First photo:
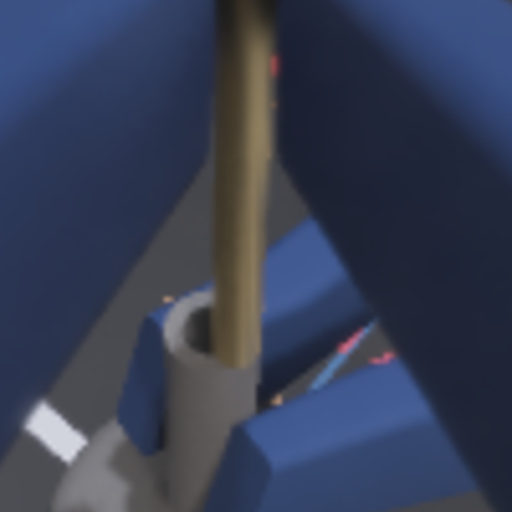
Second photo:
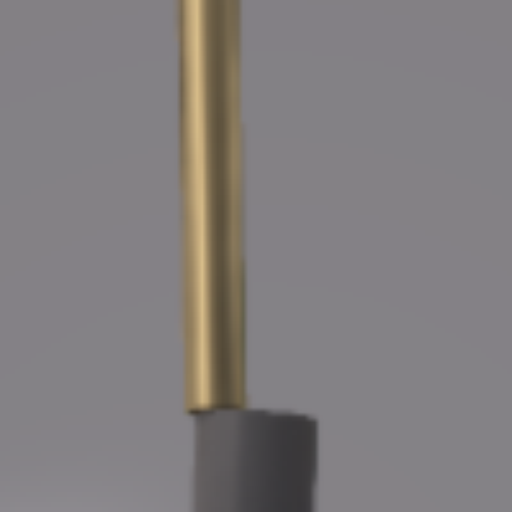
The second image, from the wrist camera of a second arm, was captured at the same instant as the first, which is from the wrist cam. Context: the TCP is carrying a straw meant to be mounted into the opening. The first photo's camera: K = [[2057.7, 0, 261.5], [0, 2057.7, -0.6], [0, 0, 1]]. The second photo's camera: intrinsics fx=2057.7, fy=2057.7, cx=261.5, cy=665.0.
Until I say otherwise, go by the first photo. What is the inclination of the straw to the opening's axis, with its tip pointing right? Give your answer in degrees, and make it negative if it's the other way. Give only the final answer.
0
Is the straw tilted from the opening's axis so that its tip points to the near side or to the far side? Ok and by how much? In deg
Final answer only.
far side, 4 deg
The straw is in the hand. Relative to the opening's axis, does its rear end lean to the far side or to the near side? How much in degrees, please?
near side, 4 deg
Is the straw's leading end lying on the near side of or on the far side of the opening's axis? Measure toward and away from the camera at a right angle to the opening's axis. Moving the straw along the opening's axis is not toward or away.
near side
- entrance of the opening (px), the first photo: (211, 330)
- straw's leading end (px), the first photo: (236, 346)
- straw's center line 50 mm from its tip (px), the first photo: (246, 21)
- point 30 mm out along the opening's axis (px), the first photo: (213, 132)
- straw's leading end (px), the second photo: (215, 412)
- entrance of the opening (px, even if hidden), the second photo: (256, 419)
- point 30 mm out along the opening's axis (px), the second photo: (272, 9)
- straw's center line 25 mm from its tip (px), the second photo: (209, 73)
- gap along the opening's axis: 0.3 mm
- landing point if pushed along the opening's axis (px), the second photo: (215, 416)
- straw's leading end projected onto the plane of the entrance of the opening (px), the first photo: (236, 348)
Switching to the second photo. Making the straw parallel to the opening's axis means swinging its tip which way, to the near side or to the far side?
far side
